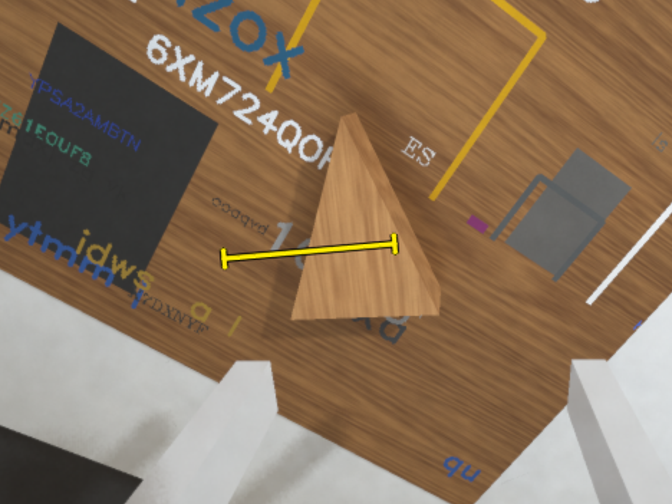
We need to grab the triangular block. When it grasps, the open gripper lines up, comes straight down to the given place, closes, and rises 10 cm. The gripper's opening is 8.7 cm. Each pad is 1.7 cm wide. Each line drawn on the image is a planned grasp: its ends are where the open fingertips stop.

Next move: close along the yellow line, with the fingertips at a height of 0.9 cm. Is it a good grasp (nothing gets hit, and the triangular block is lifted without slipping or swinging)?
No
